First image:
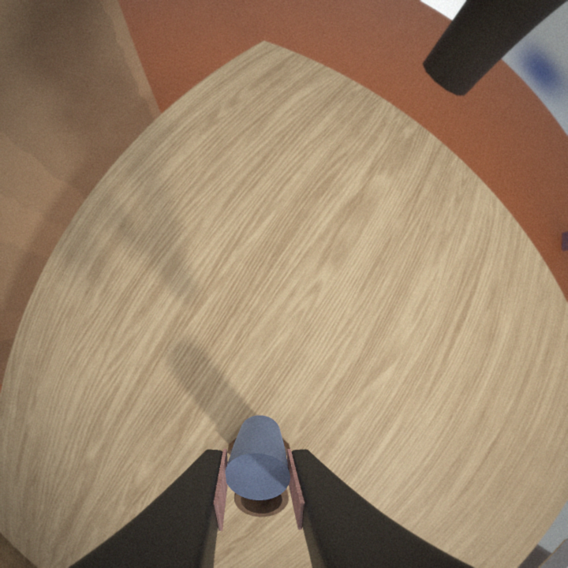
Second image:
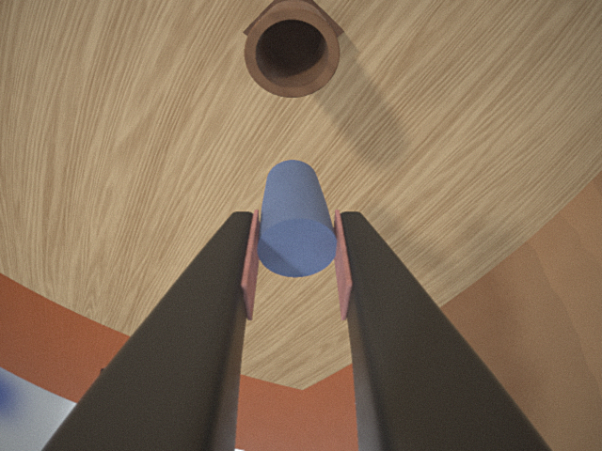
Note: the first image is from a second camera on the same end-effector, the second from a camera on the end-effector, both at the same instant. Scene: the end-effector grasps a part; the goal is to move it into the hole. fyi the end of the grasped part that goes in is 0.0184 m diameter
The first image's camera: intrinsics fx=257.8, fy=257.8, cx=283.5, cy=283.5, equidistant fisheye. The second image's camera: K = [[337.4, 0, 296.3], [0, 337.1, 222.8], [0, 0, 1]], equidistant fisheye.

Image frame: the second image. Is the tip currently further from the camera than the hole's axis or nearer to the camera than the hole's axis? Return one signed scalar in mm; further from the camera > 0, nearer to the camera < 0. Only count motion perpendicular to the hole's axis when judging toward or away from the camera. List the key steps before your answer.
The second image: tip at [292, 182], hole at [291, 54]
The first image: tip at [260, 432], hole at [261, 500]
Let g be the gap along the axis, d the offset away from the second image's camera, and s the offset to the right in the second image
s ≈ 1.2 mm
In the second image it looks 39.3 mm out along the axis: 0.21 g + 0.98 d - 0.03 s = 39.3
In the first image it looks -28.6 mm out along the axis: 0.66 g - 0.75 d - 0.04 s = -28.6
Solving: g = 1.9 mm, d = 39.7 mm
=> +39.7
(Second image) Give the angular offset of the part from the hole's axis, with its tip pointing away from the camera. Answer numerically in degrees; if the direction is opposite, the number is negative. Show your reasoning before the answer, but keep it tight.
If it were straight, the part would be seen about 34° from end-on
It's seen about 32° from end-on
Its tail end leans 34 - 32 = 2° nearer to the camera, so its tip points further from the camera
=> +2
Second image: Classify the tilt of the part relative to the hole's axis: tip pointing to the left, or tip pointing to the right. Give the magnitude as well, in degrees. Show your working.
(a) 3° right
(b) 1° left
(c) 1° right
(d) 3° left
Tip at [292, 182]
30 mm back along its center line: [297, 247]
If it were straight, that would be at [290, 250]
The difference has a component of 6.4 px to the right
At about 4.09 px/mm, that's 6.4 / 4.09 = 1.6 mm
Its tail end leans asin(1.6 / 30) = 3° that way, so its tip points to the left
=> d
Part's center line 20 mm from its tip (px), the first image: [258, 459]
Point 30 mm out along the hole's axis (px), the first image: [264, 545]
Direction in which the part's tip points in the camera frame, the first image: [-0.05, 0.08, 1.00]
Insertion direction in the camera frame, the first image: [-0.11, 0.11, 0.99]
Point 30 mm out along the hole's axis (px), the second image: [289, 87]
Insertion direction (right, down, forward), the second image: [0.00, -0.65, 0.76]
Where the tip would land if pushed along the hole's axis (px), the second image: [292, 179]
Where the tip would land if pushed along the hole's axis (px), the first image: [260, 430]
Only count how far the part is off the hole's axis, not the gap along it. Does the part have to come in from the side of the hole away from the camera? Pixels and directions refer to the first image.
No
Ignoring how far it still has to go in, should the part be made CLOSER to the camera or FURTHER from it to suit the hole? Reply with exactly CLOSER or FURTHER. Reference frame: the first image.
FURTHER
